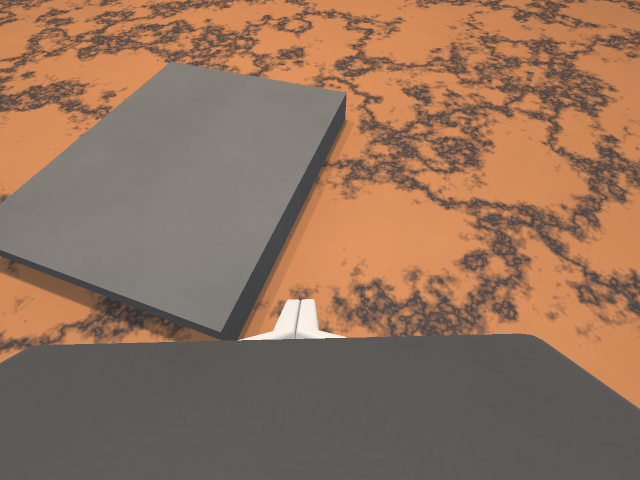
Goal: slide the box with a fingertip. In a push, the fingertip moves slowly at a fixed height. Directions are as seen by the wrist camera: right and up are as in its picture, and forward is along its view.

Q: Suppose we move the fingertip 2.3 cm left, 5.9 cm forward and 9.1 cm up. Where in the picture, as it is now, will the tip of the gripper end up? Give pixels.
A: (270, 149)

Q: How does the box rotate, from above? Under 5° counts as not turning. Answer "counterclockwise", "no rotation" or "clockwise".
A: counterclockwise

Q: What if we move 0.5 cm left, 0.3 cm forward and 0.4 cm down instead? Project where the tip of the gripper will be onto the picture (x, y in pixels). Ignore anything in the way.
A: (289, 323)

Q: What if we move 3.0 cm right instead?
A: (369, 316)

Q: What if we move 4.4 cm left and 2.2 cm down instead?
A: (199, 367)

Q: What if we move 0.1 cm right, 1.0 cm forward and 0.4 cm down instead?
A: (304, 320)

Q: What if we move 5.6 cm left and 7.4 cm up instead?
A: (173, 145)
